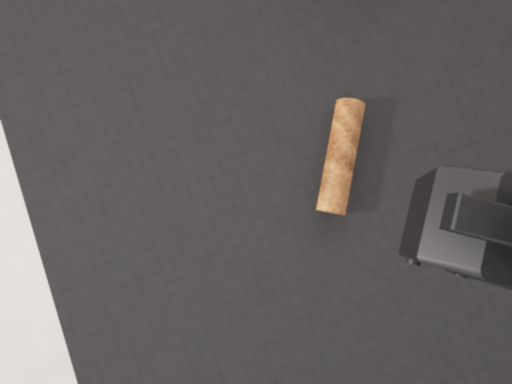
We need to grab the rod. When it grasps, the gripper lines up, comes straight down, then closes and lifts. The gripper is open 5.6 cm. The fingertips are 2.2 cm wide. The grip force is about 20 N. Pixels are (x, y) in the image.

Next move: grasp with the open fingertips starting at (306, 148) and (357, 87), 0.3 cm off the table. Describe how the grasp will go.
It slips out as the fingers close.
